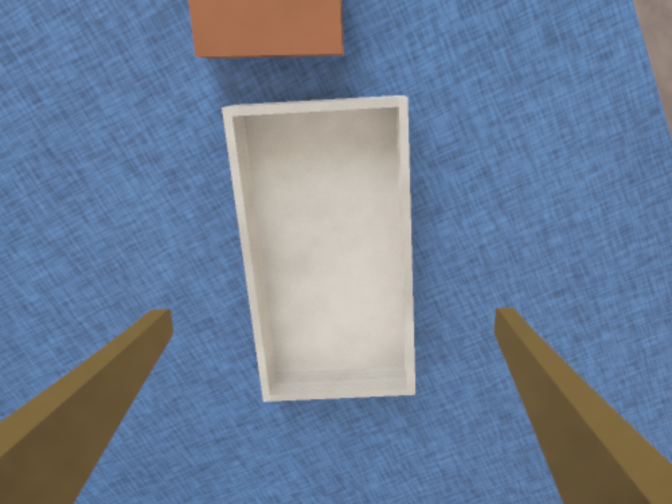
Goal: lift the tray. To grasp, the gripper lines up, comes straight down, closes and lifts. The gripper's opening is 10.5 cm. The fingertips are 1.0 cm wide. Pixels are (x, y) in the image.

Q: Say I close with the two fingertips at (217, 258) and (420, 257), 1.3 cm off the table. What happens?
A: It's held firmly, and lifts cleanly.
